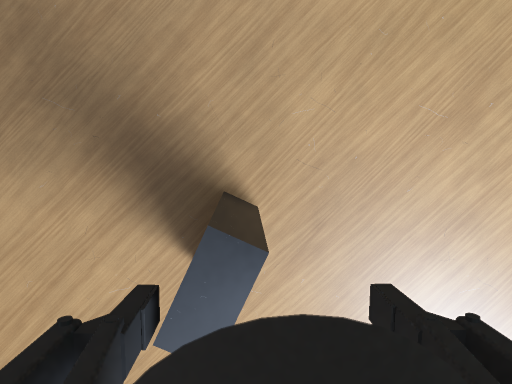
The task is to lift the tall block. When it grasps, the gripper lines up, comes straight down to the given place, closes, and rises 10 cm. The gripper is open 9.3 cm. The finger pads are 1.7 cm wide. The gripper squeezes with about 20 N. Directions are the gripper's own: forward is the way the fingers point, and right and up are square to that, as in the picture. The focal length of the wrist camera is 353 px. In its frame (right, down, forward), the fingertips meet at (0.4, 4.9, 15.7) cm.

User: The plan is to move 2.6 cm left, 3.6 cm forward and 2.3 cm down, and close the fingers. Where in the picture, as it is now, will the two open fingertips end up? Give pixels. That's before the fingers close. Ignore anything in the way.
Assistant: (127, 314) and (297, 313)

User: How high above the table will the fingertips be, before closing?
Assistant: 5.4 cm

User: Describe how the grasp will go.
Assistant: It slips out as the fingers close.

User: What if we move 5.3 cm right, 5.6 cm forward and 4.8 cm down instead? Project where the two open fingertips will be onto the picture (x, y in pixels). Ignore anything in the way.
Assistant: (269, 337) and (417, 336)

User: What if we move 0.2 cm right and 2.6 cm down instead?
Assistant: (164, 359) and (369, 356)

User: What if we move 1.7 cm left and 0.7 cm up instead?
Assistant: (120, 286) and (332, 286)

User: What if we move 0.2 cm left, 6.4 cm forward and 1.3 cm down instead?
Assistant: (182, 278) and (329, 277)
